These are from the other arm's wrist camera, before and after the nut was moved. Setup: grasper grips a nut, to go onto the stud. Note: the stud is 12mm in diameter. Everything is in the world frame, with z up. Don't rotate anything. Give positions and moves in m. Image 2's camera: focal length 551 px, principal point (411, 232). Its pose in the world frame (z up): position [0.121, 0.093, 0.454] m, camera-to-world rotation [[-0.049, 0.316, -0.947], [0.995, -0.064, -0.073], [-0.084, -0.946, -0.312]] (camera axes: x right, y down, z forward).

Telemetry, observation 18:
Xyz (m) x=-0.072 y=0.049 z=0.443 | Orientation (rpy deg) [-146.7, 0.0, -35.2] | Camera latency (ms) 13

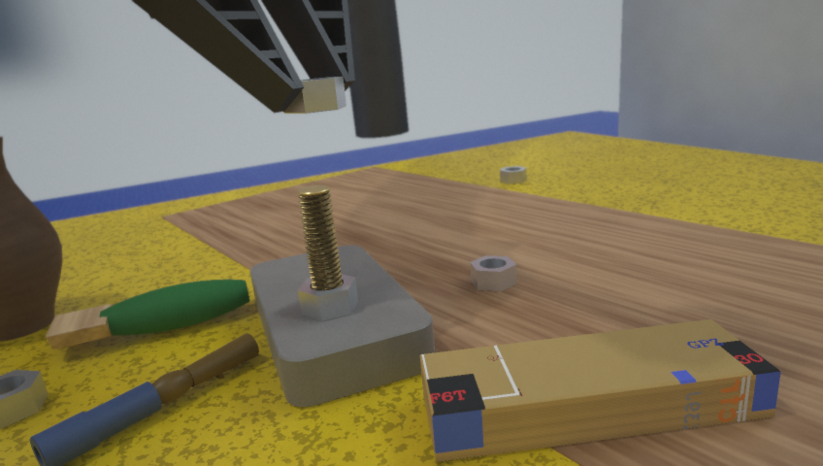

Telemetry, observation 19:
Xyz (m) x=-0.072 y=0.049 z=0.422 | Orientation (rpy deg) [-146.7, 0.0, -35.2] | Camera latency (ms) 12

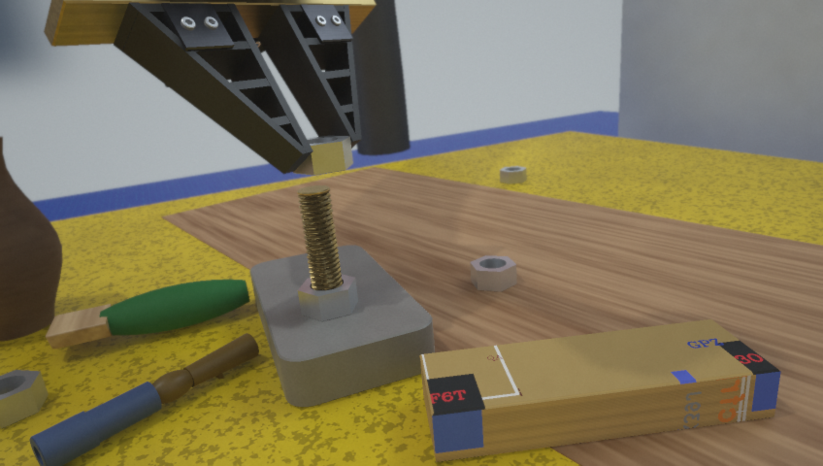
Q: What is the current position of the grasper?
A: x=-0.072 y=0.049 z=0.422
